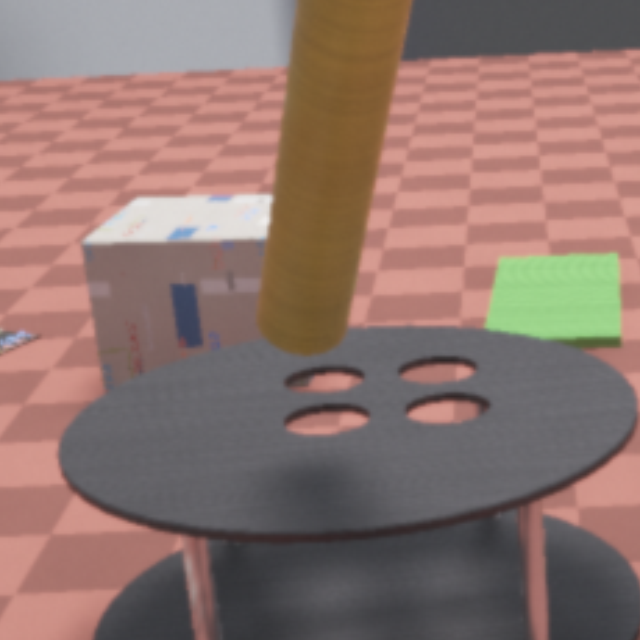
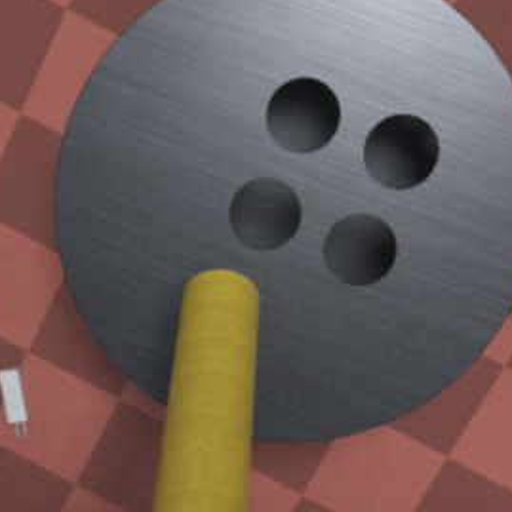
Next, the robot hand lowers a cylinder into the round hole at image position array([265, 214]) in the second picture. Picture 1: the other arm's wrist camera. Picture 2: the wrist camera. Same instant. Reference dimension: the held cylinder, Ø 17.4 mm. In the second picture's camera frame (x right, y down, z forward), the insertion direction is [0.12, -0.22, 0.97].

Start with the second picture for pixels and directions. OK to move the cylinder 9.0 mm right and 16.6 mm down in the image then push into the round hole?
No. That move goes the wrong way. Swing the cylinder's rear end 34 degrees up in the image, pivoting on its tip. Move the cylinder 9.0 mm right and 16.6 mm up in the image. Then push it straight in.
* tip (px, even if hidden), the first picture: (301, 324)
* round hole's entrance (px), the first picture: (326, 418)
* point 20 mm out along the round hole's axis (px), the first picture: (317, 326)
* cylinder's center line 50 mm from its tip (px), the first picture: (333, 129)
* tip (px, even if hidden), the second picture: (221, 294)
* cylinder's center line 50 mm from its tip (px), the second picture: (204, 470)
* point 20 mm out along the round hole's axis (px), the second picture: (263, 219)
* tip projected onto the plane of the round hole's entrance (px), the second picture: (228, 279)
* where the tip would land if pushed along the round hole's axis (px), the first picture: (315, 452)
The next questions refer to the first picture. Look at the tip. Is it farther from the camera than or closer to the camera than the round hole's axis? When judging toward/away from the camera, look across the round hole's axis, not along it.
closer
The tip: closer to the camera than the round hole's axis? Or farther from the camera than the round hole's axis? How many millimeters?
closer, 18.6 mm
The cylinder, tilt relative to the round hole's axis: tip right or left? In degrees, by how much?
left, 10 degrees
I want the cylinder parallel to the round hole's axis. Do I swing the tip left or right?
right
